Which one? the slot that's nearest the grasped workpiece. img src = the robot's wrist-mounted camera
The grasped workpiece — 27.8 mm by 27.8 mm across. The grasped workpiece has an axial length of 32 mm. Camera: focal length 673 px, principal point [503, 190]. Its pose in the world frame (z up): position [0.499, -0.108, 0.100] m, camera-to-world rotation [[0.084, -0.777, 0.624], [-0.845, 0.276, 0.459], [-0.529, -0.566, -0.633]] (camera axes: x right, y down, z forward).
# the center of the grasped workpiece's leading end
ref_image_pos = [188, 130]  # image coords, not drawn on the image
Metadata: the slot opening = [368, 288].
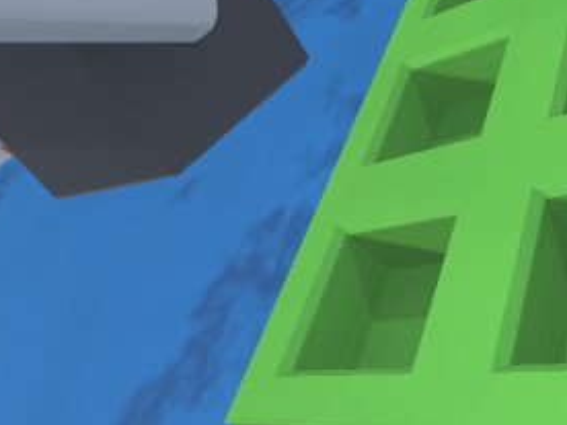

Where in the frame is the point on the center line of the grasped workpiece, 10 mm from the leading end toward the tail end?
[141, 68]

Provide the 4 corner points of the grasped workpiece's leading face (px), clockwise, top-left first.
[66, 198], [196, 98], [305, 65], [177, 176]

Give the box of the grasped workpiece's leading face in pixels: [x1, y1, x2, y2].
[66, 65, 305, 198]

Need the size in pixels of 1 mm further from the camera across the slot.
3.1

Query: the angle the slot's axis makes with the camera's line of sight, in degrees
54

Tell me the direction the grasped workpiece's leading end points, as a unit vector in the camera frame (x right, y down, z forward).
[0.40, 0.78, 0.48]

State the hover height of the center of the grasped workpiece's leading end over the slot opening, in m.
0.046

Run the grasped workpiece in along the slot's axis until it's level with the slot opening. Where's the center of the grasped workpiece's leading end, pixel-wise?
[395, 286]

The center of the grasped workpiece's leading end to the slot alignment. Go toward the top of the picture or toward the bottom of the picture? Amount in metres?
0.003 m down

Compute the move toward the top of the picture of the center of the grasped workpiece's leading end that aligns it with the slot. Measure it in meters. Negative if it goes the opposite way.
-0.003

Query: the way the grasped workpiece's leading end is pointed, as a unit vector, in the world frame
[-0.27, 0.10, -0.96]

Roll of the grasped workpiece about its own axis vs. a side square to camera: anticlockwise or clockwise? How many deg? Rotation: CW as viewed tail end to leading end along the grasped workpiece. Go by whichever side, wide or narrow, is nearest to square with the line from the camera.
32° anticlockwise

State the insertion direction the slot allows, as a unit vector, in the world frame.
[0.00, 0.00, -1.00]

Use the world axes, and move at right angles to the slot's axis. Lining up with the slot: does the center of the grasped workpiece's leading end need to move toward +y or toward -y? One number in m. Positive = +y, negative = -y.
+0.007

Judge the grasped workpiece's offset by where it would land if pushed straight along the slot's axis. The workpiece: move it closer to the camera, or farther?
Farther

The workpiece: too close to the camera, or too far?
Too close

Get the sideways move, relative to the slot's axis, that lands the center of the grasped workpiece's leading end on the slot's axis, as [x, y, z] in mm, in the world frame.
[1.3, 6.9, 0.0]

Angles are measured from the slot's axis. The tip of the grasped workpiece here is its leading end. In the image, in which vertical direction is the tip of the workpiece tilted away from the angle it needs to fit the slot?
Down

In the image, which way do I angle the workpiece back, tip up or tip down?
Tip up
